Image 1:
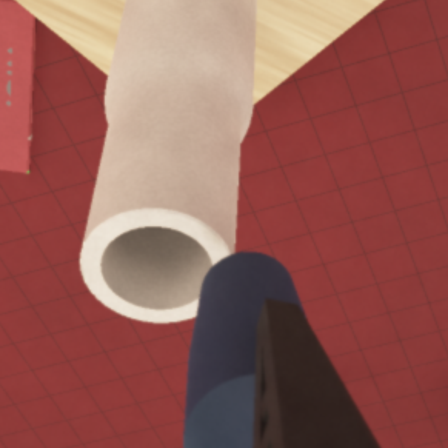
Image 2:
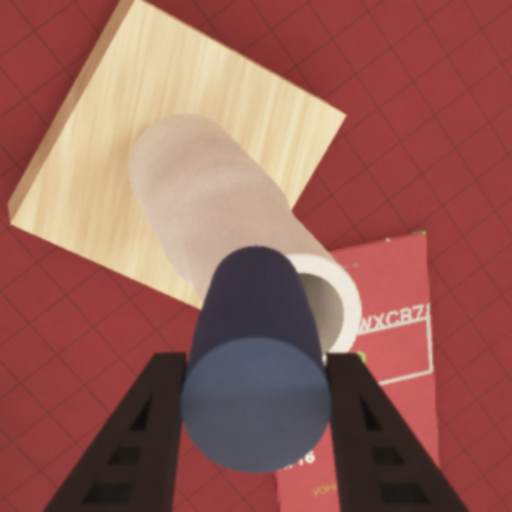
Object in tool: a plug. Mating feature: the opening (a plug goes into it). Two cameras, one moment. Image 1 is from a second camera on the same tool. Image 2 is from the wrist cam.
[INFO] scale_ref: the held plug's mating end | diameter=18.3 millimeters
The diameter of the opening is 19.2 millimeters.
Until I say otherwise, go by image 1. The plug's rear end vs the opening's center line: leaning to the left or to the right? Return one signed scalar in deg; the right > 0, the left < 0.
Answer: 3

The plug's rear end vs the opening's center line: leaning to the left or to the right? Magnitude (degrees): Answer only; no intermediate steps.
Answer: Right, 3°

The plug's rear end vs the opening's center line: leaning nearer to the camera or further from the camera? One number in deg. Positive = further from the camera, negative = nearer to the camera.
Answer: -15

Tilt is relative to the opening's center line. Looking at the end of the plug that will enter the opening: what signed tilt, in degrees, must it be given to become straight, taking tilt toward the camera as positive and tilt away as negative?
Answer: 15°

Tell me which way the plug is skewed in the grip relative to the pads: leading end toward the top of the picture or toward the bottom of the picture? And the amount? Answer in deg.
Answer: 0°

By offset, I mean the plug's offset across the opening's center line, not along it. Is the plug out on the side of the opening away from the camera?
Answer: No

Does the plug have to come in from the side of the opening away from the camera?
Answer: No

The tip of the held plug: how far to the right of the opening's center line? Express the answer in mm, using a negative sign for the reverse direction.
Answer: 15
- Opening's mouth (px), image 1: (156, 269)
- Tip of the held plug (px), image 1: (247, 293)
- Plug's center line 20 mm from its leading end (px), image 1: (253, 361)
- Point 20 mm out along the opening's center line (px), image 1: (145, 355)
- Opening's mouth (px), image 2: (294, 321)
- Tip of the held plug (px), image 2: (255, 288)
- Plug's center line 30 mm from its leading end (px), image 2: (255, 375)
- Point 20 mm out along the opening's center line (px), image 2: (331, 372)
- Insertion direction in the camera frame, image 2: [-0.27, -0.24, 0.93]
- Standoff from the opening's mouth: 13 mm
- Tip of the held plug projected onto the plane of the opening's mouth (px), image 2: (235, 258)
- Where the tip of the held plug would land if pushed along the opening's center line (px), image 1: (249, 237)
